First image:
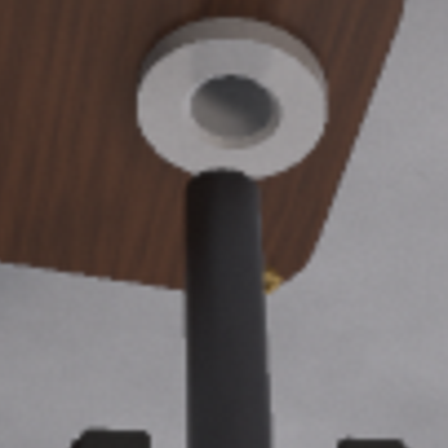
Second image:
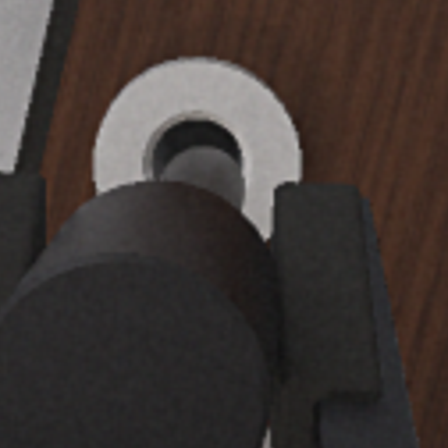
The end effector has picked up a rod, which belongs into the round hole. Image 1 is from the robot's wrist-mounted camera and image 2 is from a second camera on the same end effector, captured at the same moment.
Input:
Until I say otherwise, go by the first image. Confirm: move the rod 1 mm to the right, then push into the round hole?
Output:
No. Tilt the rod's back end 3 degrees to the left, pivoting on its tip. Then make that move, and push it straight in.
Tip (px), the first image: x=221, y=189
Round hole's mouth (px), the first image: x=231, y=112
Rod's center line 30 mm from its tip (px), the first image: x=228, y=401
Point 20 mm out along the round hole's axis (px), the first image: x=227, y=234
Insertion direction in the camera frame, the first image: [-0.02, -0.79, 0.62]
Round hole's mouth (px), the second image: x=197, y=165
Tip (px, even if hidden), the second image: x=203, y=187
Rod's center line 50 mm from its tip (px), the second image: x=160, y=297
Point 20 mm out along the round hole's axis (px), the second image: x=193, y=203
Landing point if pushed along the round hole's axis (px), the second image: x=205, y=164
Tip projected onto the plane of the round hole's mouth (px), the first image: x=224, y=113
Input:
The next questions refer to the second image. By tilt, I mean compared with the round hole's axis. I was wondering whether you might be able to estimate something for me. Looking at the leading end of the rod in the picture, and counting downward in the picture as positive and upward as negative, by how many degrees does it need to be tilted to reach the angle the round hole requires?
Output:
-2°
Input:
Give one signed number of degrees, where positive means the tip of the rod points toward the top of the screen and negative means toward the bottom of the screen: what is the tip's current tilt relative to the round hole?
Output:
-2
